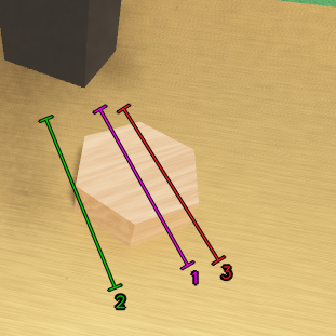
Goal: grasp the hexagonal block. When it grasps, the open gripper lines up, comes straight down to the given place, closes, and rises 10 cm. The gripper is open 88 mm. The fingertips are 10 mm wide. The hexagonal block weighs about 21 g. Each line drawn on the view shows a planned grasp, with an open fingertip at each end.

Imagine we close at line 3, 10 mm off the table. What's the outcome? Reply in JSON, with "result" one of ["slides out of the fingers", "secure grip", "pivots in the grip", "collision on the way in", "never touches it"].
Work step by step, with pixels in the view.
Open fingertips: [123, 108] and [218, 260]
Way in: clear.
The fingers overlap it by 7 mm from their tips.
Width at the pads: 48 mm
Once gripped, the pads press on it head-on.
Weight: about 21 g
Center of mass: [135, 179], 13 mm horizontally from the middle of where it's gripped
The pads can hold that.
Answer: {"result": "secure grip"}
